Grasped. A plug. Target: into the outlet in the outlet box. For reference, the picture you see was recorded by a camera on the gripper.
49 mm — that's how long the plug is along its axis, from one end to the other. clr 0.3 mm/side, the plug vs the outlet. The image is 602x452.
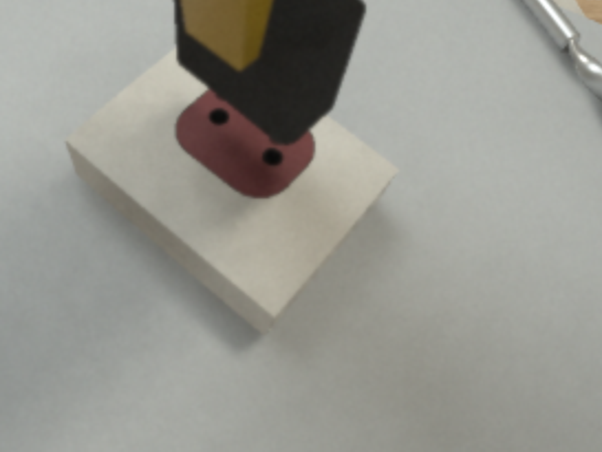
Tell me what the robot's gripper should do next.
Roll the plug 3° counterclockwise, as seen from its top. Then guide it straight in.
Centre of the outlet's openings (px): [245, 136]
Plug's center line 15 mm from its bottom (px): [254, 81]
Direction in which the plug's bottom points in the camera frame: [-0.05, 0.36, 0.93]
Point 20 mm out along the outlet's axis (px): [252, 91]
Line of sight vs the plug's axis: 34°
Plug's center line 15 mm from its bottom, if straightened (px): [255, 80]
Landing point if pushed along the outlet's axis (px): [246, 136]
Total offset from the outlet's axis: 0.3 mm
